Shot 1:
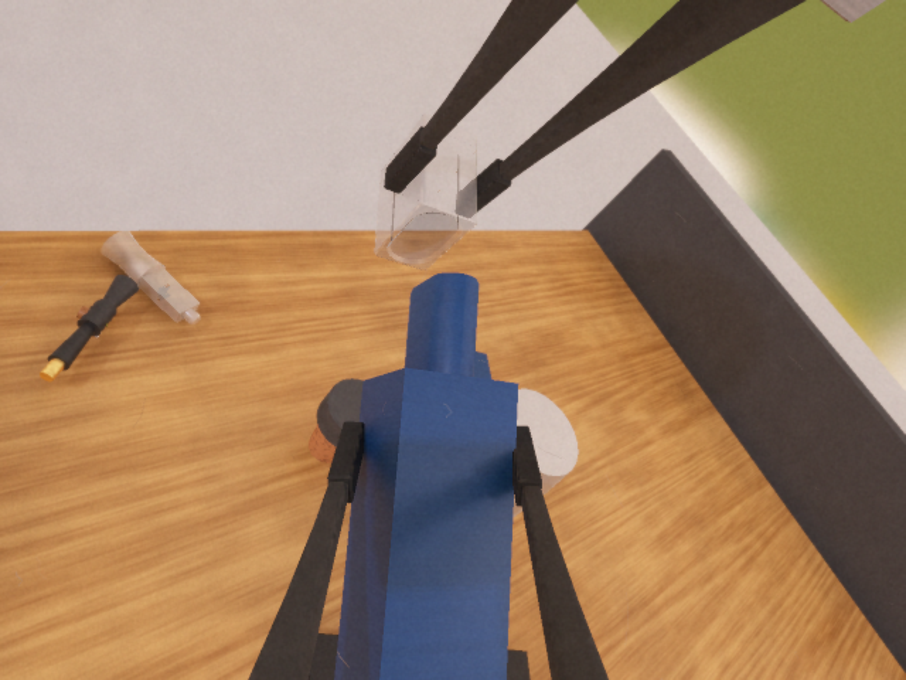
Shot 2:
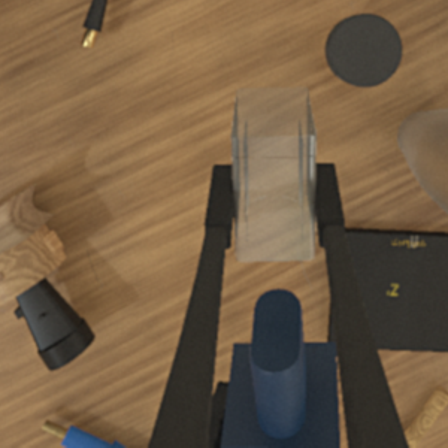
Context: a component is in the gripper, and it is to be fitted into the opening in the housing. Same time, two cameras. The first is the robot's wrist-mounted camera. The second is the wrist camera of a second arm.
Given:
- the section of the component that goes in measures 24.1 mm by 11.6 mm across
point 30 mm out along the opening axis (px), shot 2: x=276, y=327
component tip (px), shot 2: x=276, y=327
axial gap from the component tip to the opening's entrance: 19.8 mm
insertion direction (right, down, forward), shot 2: [-0.01, -0.94, -0.33]
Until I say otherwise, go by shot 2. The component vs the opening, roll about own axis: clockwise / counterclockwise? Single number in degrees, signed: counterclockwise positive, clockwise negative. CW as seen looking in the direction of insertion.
4
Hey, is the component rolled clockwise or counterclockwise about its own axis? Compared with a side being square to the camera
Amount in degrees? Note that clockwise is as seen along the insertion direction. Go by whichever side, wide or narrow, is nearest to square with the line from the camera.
counterclockwise, 7°
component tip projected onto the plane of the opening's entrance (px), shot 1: x=445, y=218
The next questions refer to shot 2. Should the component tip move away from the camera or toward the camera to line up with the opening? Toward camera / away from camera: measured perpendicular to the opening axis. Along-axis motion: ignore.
away
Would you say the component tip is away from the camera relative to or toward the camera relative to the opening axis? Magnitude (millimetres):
toward, 12.0 mm
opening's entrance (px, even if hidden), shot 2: x=274, y=225
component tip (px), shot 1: x=443, y=285
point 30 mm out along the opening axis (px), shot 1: x=419, y=339
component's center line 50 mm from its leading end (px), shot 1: x=429, y=493
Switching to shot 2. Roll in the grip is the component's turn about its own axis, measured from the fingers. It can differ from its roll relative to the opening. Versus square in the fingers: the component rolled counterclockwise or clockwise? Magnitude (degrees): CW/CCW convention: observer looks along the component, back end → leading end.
clockwise, 25°
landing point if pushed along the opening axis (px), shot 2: x=275, y=254
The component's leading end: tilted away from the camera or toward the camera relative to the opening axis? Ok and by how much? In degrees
toward, 11°
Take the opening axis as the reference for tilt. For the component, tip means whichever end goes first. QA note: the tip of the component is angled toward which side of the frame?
Left
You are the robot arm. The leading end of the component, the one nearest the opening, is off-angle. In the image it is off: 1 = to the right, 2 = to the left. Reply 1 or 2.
2
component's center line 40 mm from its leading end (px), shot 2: x=286, y=427
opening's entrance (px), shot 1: x=423, y=240
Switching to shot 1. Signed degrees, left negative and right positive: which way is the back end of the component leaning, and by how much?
-2°
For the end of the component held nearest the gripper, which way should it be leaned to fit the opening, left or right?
right
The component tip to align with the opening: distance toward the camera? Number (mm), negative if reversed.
-10.6
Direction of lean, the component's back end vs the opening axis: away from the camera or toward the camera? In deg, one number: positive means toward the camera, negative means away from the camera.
-12
